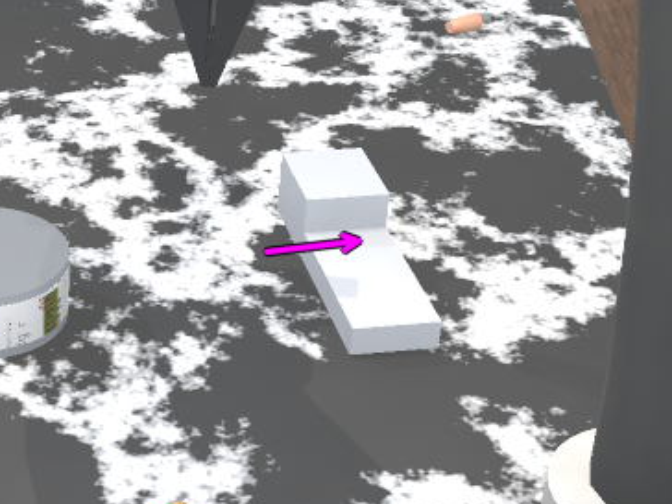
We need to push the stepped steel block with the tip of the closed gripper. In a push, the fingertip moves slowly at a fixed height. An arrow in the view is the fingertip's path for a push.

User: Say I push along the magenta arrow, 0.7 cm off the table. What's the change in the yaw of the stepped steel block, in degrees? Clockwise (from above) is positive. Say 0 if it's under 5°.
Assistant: 20
